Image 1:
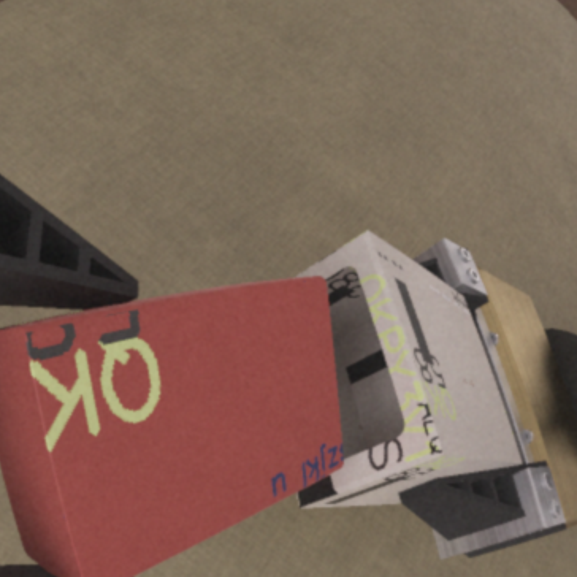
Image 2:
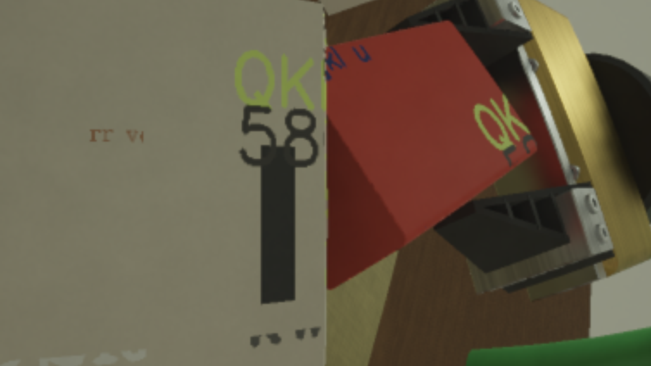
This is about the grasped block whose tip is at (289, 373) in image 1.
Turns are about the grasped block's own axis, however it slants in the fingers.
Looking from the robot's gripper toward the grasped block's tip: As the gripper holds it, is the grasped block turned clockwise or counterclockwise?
clockwise

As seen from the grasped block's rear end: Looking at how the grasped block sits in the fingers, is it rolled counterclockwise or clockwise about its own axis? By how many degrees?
clockwise, 7°

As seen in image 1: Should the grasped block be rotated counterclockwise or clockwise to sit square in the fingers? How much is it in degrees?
counterclockwise, 7°

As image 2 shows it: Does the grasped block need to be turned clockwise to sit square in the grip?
yes
